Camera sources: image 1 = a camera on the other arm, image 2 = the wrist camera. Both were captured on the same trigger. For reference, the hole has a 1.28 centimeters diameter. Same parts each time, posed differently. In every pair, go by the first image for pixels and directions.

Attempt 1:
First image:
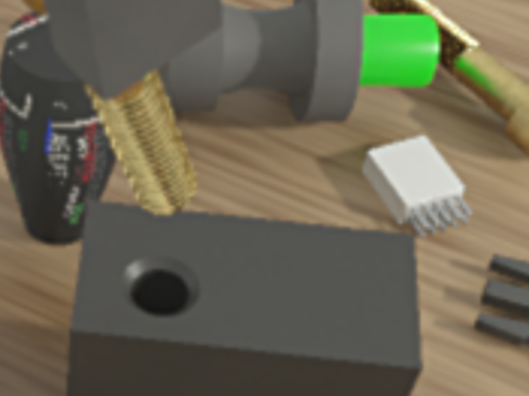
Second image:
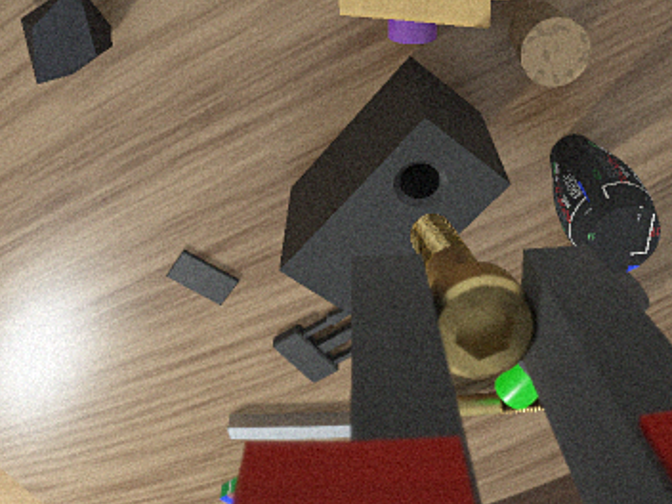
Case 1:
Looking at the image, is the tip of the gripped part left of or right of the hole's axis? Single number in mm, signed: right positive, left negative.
-1.5
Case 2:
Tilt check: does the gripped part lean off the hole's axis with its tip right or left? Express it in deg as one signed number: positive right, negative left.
16
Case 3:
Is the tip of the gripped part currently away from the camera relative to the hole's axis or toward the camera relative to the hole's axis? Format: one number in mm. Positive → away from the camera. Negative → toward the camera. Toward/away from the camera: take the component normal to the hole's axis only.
-1.2
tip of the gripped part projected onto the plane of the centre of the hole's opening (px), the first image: (153, 289)

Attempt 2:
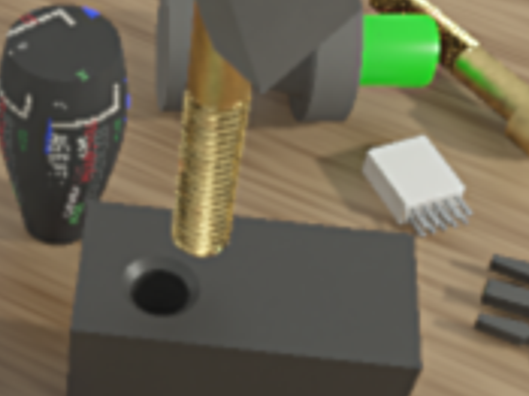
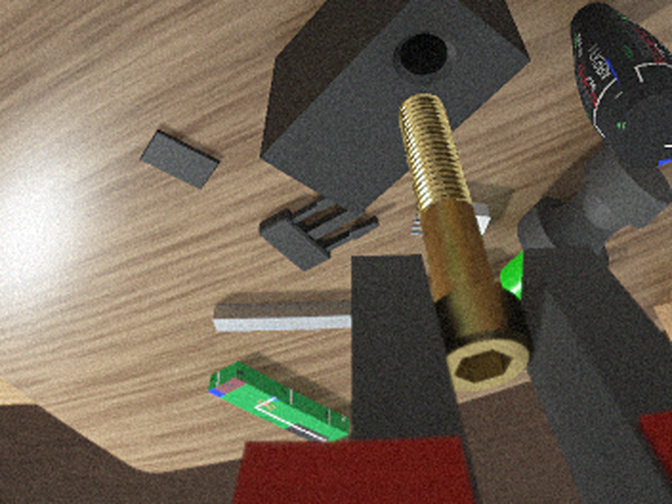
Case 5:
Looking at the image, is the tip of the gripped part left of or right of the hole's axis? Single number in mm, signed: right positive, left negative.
6.5
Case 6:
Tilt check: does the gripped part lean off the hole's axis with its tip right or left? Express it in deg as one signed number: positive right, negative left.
2
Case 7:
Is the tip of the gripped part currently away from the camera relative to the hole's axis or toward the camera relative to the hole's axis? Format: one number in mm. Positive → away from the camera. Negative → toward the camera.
3.7
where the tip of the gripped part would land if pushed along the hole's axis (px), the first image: (193, 277)

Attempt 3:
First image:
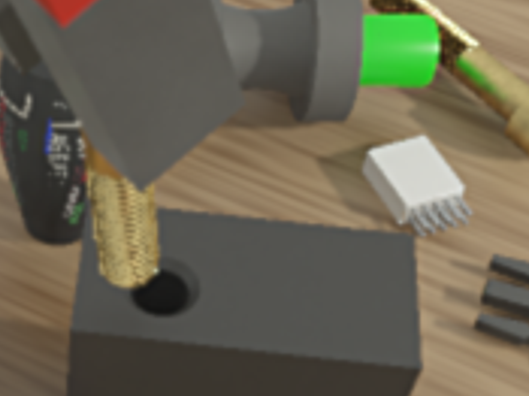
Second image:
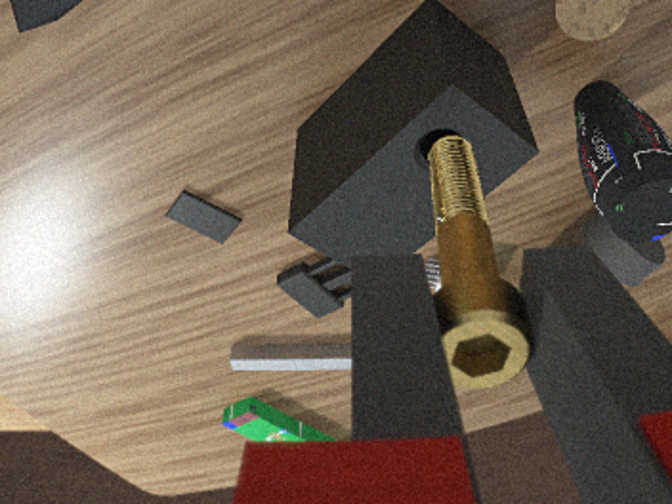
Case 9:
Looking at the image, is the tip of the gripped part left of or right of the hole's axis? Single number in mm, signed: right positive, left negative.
-7.0
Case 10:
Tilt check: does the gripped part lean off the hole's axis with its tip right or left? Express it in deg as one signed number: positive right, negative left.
6
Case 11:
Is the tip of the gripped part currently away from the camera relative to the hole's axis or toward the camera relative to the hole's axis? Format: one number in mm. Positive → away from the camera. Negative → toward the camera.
-6.3
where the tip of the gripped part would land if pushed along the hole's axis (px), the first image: (124, 305)

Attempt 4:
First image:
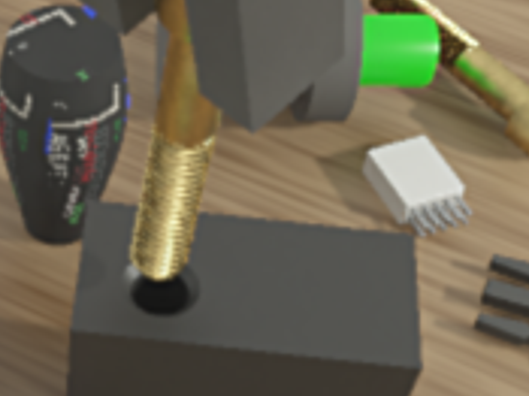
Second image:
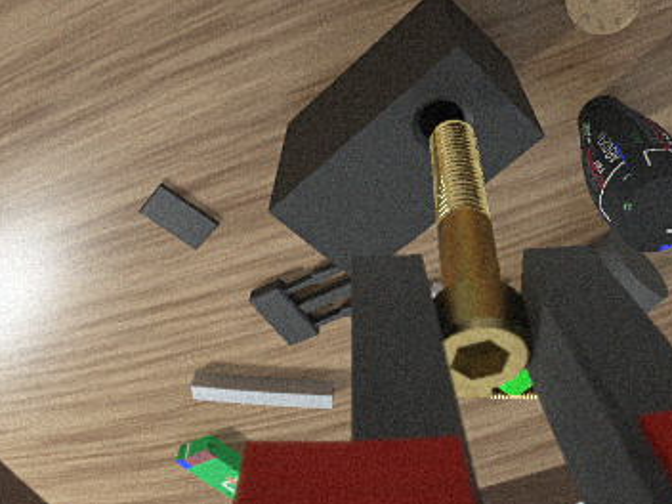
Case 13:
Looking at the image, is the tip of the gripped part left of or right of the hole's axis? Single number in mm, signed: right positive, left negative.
-1.3
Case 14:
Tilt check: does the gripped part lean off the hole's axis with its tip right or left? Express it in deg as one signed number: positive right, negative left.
-2
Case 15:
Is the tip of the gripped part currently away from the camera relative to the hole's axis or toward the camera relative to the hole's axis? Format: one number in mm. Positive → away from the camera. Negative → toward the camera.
1.5
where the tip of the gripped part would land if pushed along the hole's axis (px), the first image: (155, 279)

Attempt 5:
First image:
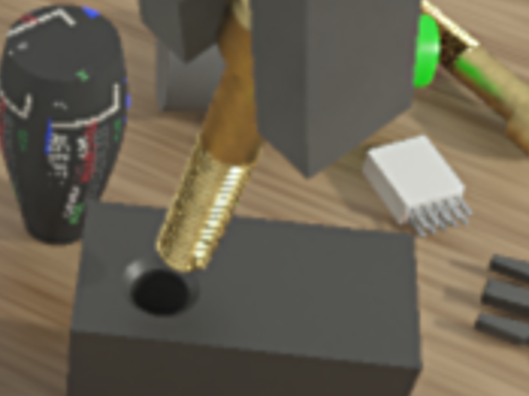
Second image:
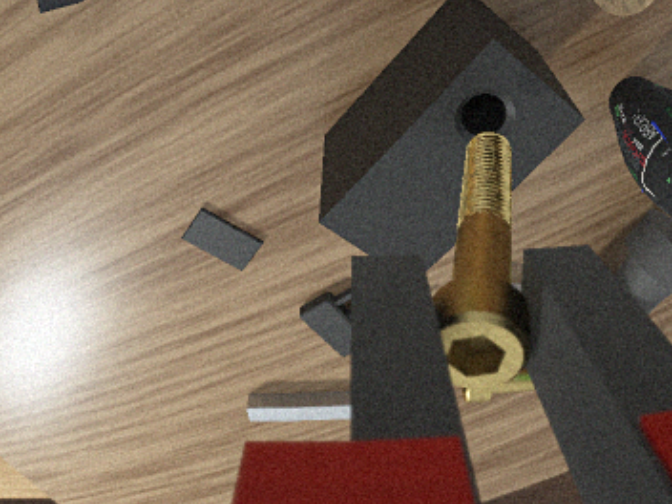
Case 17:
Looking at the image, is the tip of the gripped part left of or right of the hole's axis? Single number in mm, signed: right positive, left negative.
3.7
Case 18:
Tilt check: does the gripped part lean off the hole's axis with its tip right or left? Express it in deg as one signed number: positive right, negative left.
-8
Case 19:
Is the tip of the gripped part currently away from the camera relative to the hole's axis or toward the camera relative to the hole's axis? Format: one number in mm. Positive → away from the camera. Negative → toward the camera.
2.9
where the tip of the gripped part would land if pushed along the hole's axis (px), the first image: (179, 278)
